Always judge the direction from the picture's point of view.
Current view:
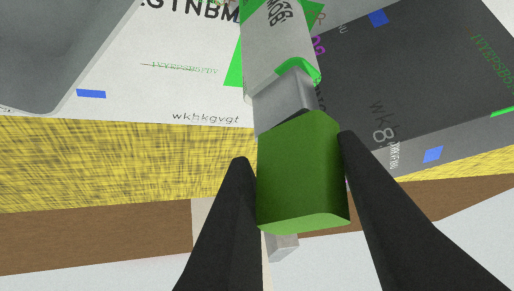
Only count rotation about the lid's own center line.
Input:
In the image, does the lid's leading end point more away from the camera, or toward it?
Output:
away
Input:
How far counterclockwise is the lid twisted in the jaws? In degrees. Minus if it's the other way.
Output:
27
